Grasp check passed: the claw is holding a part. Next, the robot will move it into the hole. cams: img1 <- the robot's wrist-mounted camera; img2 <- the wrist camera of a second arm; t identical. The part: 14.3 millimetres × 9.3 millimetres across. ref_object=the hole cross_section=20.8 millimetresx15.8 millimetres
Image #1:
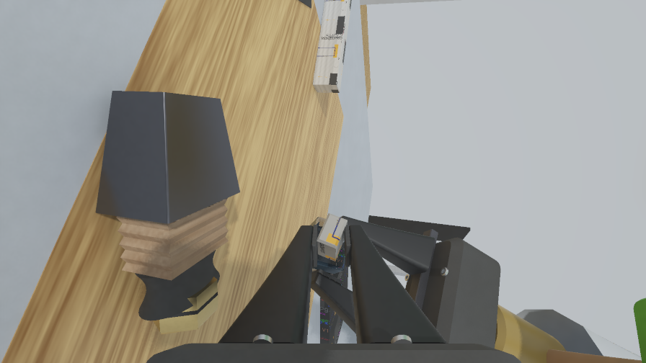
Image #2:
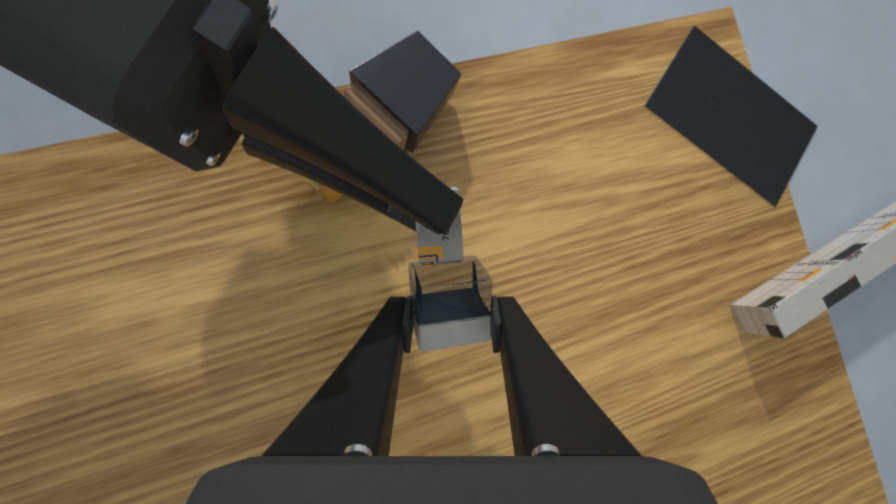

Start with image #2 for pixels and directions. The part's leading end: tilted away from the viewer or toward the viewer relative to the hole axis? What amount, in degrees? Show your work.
If it were straight, the part would be seen about 63° from end-on
It's seen about 83° from end-on
Its back end leans 83 - 63 = 20° away from the viewer, so its leading end points toward the viewer
=> 20° toward
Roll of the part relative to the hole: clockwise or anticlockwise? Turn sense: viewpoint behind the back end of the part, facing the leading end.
Clockwise
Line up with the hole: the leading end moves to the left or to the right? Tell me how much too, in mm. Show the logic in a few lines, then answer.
Leading end at (442,262), hole at (448,271)
Gap along the axis ≈ 3.5 mm
Pushed straight in, it lands at (442,271)
Its miss has a component of 6.4 px to the left
Scale that way ≈ 3.01 px/mm
Offset = 6.4 / 3.01 = 2.1 mm
=> 2.1 mm right
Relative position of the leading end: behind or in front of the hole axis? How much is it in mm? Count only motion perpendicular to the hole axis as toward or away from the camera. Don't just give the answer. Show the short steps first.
Image #2: leading end at (442,262), hole at (448,271)
Image #1: leading end at (332,245), hole at (330,242)
Let g be the gap along the axis, d the offset away from image #2's camera, and s the offset to the right in image #2
s ≈ -2.1 mm
In image #2 it looks 2.8 mm out along the axis: 0.88 g + 0.47 d = 2.8
In image #1 it looks 1.6 mm across the axis (down is positive): -0.84 d - 0.54 s = 1.6
Solving: g = 3.5 mm, d = -0.6 mm
=> 0.6 mm in front
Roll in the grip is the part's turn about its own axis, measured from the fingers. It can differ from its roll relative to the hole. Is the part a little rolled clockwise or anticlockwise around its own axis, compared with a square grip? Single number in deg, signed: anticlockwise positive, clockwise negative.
-23
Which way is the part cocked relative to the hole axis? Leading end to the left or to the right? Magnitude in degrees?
3° right
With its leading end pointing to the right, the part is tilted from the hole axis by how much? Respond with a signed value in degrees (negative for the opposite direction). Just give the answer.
+3
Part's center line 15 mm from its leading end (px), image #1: (332,236)
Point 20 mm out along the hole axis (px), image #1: (344,233)
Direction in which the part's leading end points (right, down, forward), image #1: [0.02, 0.50, 0.87]
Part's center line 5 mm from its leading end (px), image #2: (441,247)
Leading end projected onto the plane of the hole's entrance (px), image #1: (329,247)
